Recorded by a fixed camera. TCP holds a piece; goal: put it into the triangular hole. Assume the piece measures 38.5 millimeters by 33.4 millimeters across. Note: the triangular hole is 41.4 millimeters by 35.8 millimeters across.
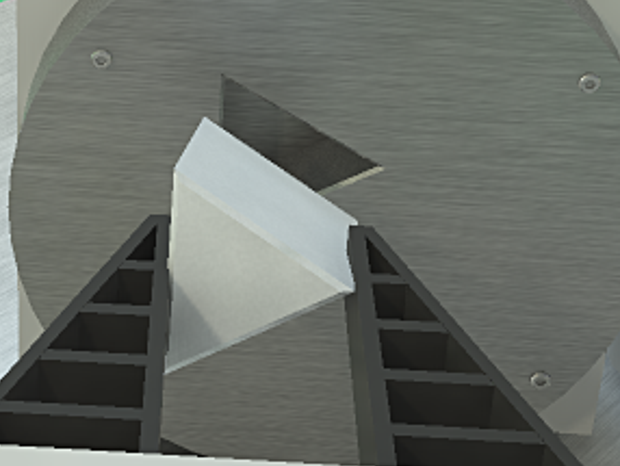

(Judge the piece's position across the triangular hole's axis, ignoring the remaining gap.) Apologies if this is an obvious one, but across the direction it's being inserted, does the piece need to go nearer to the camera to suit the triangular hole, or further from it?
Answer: further
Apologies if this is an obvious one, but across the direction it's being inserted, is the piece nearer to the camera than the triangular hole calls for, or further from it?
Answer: nearer
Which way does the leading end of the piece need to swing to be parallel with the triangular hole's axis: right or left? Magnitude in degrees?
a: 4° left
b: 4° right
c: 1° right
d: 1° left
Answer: a
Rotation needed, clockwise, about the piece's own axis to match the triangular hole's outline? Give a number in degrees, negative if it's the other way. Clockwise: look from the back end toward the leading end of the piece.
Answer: 0
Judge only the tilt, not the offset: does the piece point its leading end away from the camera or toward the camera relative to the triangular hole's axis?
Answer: Away
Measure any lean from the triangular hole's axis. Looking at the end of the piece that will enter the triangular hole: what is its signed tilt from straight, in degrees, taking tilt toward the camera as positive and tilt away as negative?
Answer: -19°
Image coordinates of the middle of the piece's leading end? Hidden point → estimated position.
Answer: (251, 209)
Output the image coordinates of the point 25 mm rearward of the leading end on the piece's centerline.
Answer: (242, 239)
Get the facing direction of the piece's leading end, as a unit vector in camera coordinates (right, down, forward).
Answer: [0.15, -0.12, 0.98]
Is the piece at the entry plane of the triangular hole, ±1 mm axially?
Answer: No
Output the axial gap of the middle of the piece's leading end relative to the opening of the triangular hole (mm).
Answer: 29.0
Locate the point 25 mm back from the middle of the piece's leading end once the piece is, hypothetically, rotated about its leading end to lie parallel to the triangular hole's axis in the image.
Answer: (252, 277)
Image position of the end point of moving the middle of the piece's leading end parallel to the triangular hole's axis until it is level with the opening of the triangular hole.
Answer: (250, 141)
